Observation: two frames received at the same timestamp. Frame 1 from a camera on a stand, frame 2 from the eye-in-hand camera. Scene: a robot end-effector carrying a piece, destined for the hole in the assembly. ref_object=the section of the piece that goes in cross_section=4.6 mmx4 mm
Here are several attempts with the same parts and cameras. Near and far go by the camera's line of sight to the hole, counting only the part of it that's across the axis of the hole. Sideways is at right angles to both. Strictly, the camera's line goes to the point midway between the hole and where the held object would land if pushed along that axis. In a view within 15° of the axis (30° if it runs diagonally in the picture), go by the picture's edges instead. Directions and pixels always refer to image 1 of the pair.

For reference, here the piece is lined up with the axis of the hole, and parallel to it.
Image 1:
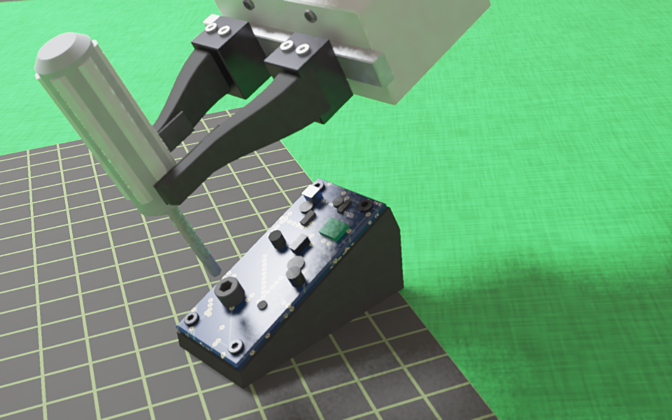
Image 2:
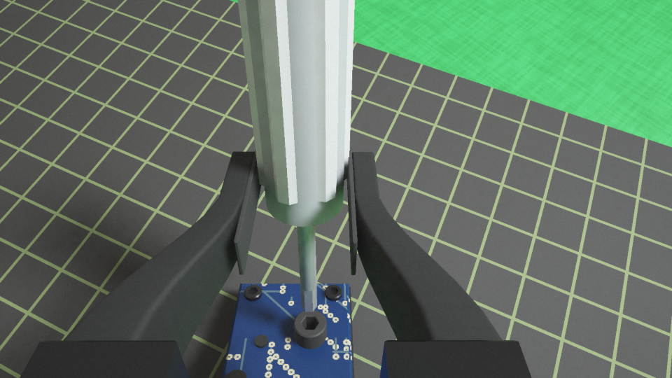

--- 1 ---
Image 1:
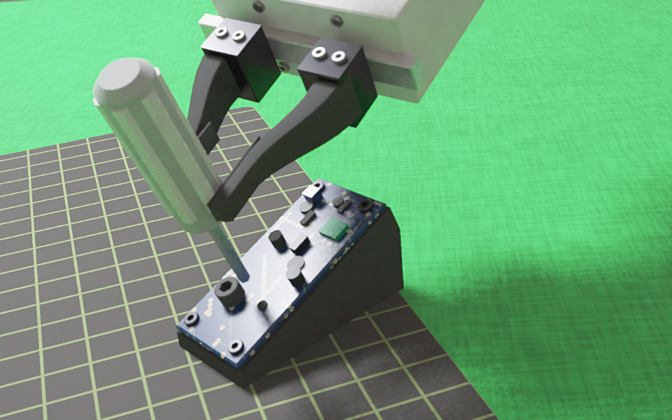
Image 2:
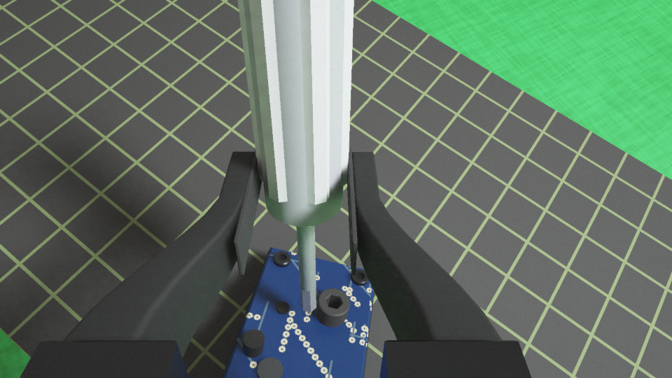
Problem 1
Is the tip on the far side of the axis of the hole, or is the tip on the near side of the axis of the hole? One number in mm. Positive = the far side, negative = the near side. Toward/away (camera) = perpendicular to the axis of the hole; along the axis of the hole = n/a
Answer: -5

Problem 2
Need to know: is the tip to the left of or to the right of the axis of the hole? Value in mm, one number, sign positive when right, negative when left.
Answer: 7

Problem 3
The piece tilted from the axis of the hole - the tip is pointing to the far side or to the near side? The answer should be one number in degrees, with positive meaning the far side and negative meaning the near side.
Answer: 9
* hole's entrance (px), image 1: (225, 286)
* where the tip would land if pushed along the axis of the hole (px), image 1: (247, 282)

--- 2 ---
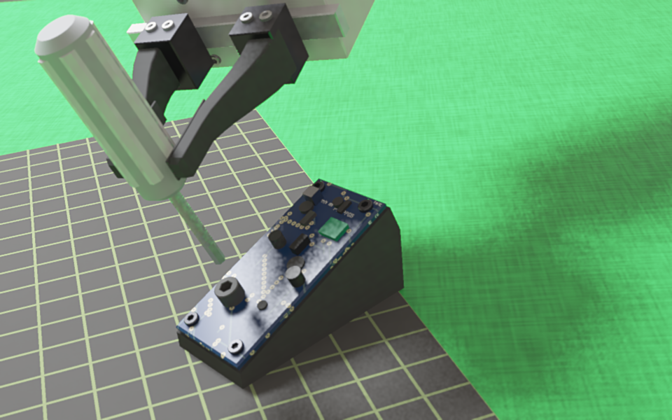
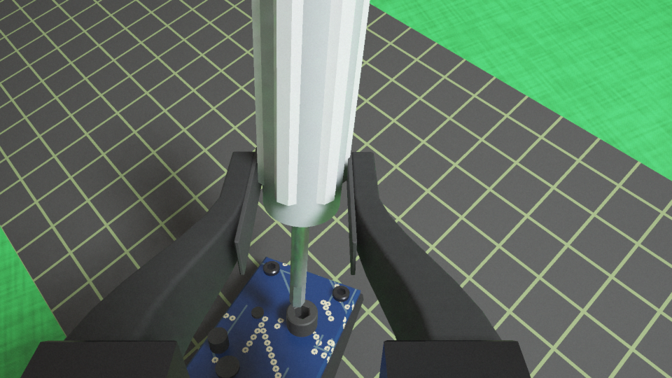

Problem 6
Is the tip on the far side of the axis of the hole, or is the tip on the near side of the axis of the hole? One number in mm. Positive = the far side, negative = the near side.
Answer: 2

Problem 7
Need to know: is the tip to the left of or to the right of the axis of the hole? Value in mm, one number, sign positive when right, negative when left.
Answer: 4

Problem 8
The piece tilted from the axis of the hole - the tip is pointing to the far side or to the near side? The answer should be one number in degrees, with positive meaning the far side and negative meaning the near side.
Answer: -2
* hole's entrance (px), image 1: (225, 286)
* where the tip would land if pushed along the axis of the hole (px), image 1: (232, 278)
